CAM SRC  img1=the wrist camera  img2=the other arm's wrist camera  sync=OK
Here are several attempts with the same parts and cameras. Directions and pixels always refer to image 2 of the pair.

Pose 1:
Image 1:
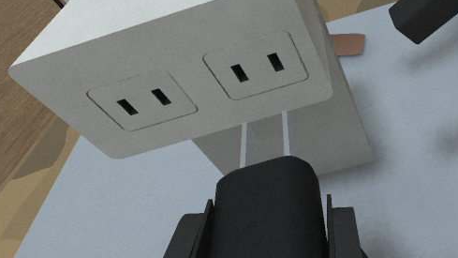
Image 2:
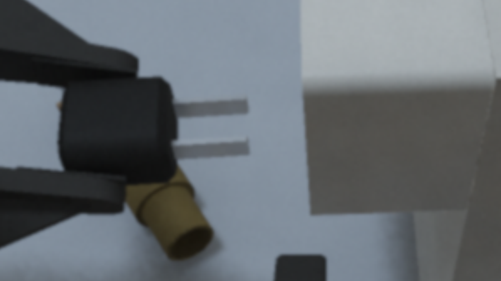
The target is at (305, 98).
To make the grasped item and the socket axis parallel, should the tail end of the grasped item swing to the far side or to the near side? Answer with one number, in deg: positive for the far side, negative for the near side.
1

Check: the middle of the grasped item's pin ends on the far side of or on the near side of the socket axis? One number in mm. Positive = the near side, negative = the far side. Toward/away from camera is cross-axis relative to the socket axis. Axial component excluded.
-7.5

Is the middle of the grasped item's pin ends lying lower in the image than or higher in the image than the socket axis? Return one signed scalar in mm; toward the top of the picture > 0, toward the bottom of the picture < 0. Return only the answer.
-6.0

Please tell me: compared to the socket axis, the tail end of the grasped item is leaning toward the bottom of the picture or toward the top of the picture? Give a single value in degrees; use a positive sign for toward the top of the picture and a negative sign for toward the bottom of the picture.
-2
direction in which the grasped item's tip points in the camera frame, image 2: [1.00, -0.06, 0.02]

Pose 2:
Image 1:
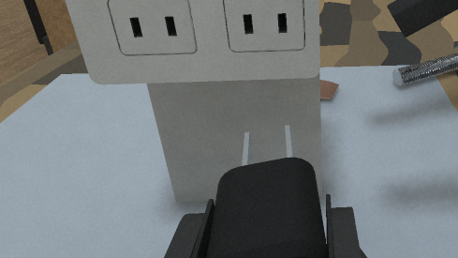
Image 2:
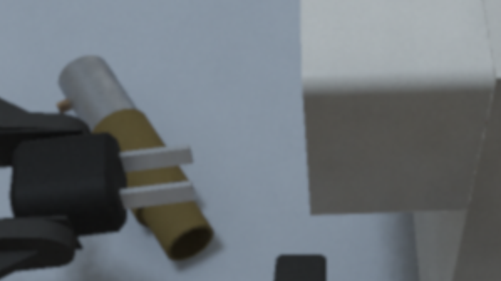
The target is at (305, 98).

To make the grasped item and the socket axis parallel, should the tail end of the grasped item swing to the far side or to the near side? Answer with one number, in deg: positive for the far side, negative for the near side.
4

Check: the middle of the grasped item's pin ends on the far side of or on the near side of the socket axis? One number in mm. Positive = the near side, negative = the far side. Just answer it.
-18.9

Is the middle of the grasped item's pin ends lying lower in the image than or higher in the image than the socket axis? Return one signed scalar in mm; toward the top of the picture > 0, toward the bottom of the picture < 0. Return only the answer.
-17.6

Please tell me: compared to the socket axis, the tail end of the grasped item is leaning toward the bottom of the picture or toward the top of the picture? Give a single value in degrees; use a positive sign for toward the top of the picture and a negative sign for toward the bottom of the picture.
-5
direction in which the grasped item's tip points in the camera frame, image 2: [0.99, -0.12, 0.06]

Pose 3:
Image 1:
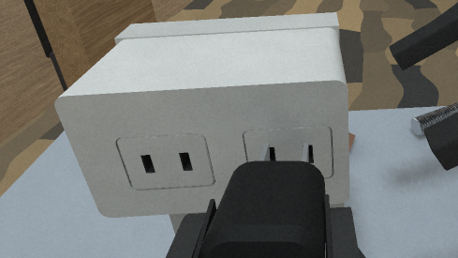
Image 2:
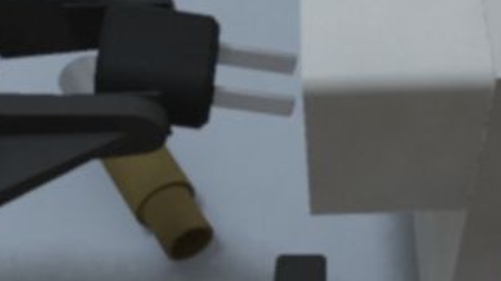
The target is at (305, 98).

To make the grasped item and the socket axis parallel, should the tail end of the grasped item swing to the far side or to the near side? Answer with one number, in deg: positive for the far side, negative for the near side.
8

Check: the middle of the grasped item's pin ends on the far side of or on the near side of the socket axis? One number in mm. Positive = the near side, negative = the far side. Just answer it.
3.0

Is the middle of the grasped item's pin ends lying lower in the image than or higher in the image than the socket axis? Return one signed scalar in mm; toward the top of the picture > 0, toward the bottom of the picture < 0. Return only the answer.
3.0

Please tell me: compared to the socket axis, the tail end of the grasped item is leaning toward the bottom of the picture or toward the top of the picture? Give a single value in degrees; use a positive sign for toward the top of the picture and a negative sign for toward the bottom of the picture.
10
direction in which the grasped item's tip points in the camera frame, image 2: [0.98, 0.12, 0.17]

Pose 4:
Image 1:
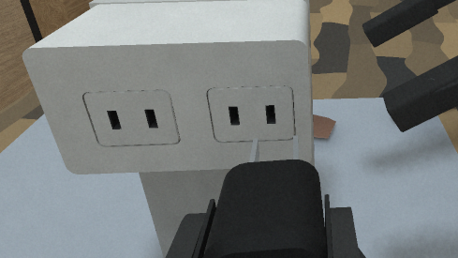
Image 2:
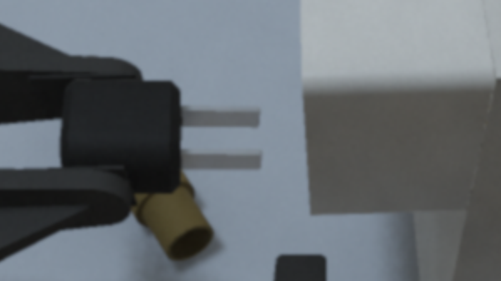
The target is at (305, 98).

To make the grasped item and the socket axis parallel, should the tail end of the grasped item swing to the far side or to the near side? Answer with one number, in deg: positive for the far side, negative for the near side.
8

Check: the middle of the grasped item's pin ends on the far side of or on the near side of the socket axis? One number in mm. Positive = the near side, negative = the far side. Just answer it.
2.9

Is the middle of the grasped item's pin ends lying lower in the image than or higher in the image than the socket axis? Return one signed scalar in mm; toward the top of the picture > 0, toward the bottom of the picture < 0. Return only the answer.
-9.2

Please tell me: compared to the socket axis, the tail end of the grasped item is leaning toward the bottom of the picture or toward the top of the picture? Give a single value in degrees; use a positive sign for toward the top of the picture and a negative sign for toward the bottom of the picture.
3
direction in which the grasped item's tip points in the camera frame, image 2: [0.99, 0.00, 0.14]
